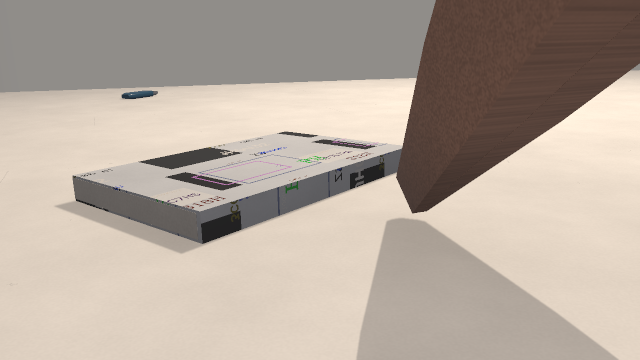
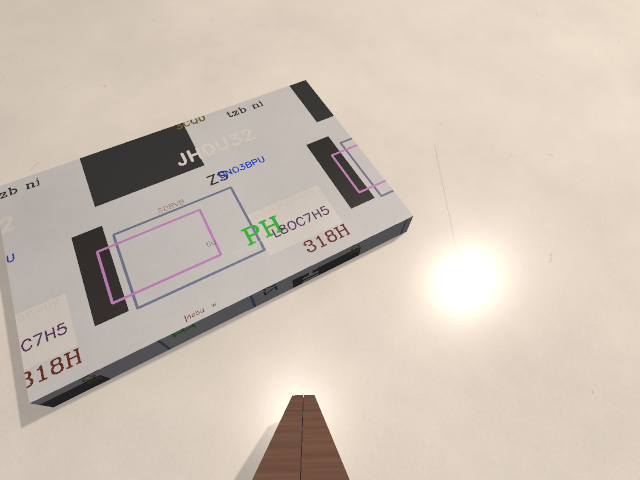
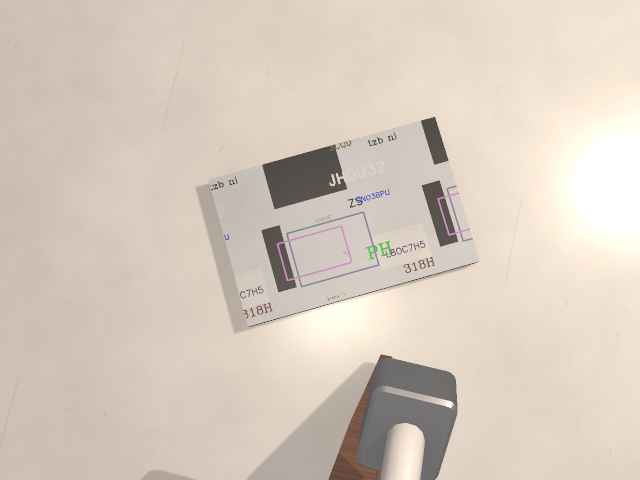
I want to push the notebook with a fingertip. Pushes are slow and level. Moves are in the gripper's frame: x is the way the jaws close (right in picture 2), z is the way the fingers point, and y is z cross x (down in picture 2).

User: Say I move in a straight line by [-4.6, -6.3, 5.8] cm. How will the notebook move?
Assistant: It slides along with almost no turn.

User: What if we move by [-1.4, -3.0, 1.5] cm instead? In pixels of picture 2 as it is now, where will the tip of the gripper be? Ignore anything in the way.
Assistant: [258, 297]
